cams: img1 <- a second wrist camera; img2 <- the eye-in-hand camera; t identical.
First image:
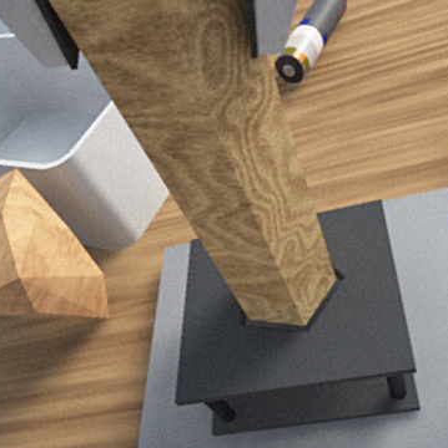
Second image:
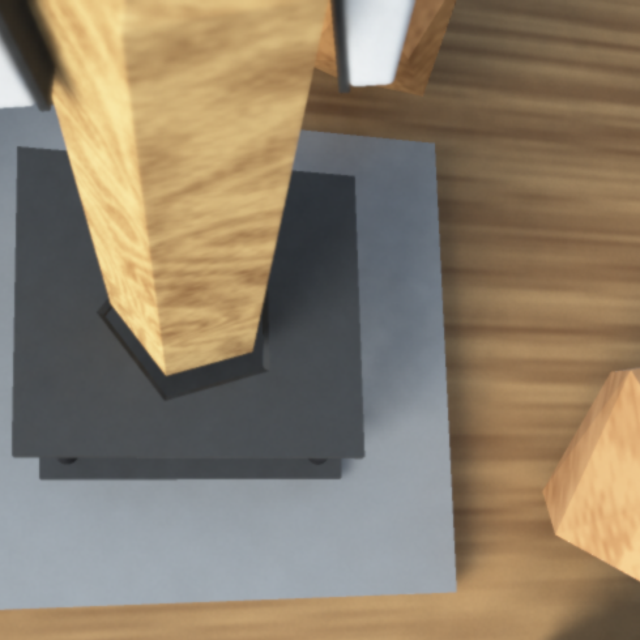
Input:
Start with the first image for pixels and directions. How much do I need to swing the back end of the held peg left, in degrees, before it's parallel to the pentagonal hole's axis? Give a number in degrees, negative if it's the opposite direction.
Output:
0
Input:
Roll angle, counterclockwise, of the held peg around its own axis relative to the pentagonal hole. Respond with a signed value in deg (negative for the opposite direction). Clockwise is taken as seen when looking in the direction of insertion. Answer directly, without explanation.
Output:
0
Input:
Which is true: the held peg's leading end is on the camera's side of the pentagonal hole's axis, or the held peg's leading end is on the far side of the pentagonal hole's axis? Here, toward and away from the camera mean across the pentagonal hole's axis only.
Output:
Camera's side
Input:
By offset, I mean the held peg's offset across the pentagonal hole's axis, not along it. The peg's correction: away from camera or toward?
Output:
Away from the camera.
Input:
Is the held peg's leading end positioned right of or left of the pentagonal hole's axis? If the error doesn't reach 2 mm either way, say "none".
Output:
none
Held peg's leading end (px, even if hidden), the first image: (288, 290)
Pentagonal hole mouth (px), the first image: (286, 287)
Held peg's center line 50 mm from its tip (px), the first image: (229, 161)
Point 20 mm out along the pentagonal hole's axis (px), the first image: (266, 245)
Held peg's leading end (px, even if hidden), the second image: (189, 308)
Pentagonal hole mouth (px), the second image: (193, 316)
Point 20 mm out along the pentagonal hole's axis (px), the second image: (193, 275)
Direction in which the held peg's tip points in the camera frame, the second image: [-0.24, 0.13, 0.96]
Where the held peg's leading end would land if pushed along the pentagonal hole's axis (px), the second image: (189, 309)
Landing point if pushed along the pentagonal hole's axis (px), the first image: (288, 290)
